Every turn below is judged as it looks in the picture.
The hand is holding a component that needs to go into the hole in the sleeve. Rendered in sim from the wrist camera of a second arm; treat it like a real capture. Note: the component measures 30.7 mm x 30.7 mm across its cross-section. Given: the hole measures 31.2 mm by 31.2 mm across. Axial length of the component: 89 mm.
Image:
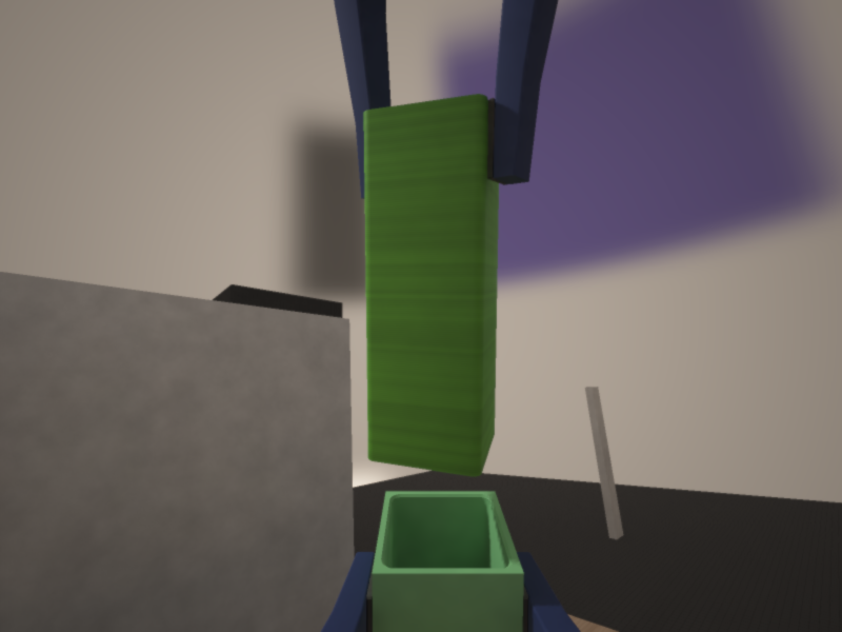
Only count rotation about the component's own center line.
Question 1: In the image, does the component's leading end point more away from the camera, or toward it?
away
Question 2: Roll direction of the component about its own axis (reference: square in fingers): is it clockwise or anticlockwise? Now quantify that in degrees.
anticlockwise, 20 degrees
